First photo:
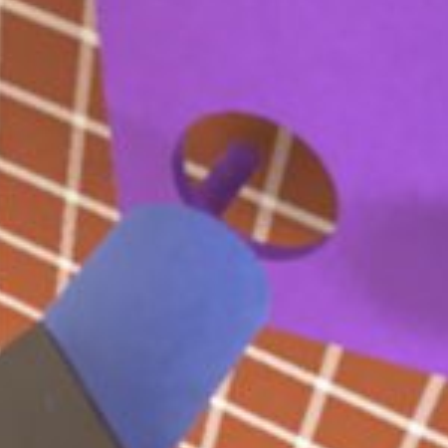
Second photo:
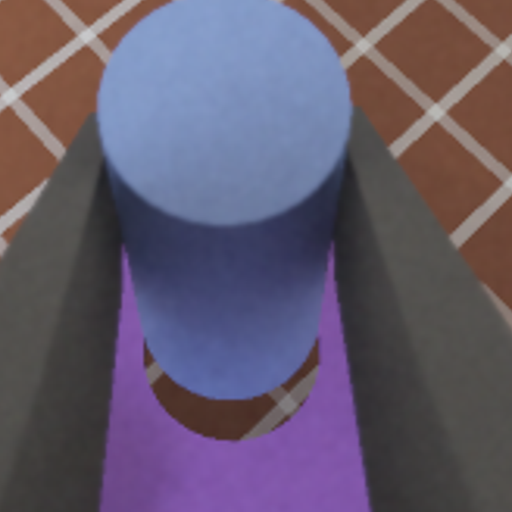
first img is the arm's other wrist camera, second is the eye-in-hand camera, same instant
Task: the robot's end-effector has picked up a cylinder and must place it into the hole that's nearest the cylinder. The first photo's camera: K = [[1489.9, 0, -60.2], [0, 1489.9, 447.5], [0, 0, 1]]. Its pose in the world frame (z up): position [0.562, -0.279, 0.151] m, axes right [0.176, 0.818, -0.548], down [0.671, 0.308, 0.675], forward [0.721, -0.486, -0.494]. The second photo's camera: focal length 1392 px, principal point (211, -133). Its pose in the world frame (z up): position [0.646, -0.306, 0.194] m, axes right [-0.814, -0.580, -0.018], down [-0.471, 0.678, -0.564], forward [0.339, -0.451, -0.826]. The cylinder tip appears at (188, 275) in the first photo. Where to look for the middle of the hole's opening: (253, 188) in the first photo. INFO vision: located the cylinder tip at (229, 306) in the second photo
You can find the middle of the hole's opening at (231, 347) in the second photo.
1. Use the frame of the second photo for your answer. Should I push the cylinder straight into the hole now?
Yes. It's lined up and straight, so push it straight in.
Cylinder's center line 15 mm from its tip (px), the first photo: (123, 362)
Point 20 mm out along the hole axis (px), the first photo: (172, 295)
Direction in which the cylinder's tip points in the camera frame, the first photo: [0.55, -0.68, 0.49]
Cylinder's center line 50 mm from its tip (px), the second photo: (224, 116)
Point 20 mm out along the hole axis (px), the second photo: (230, 295)
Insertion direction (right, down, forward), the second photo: [0.02, 0.56, 0.83]
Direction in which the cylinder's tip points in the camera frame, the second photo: [0.02, 0.56, 0.83]
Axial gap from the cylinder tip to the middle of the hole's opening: 1.64 cm
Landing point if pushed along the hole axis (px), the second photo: (230, 347)
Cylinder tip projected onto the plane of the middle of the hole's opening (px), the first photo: (254, 189)
